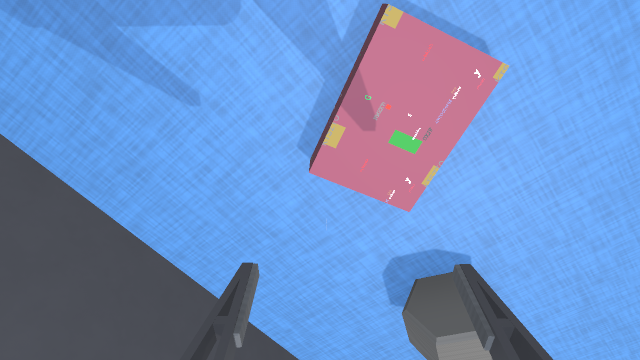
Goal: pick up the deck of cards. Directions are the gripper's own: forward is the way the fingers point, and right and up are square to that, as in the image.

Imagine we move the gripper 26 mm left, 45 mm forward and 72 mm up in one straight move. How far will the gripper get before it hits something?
All the way

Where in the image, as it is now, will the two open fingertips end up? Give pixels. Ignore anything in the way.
[196, 52] and [380, 50]

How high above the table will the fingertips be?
41 mm
